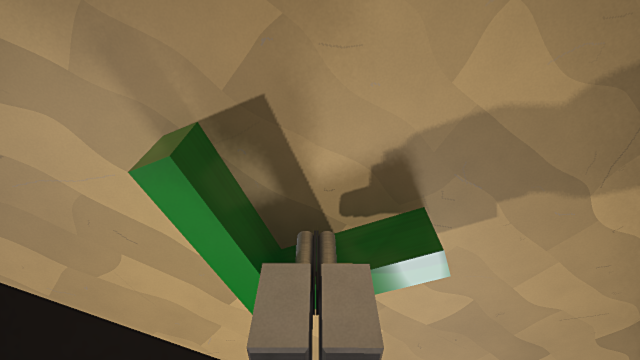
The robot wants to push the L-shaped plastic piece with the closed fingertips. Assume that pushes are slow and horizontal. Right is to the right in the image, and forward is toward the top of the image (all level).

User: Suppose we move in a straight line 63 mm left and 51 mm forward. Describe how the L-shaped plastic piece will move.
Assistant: It slides, and turns counterclockwise by about 15° (seen from above).

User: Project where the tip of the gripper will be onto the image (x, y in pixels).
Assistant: [139, 141]

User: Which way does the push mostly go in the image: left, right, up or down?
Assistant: left

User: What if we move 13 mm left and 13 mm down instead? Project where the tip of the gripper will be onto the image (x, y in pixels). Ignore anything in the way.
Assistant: [288, 223]

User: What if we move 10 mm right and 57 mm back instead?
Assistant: [335, 317]

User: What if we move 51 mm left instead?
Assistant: [202, 243]
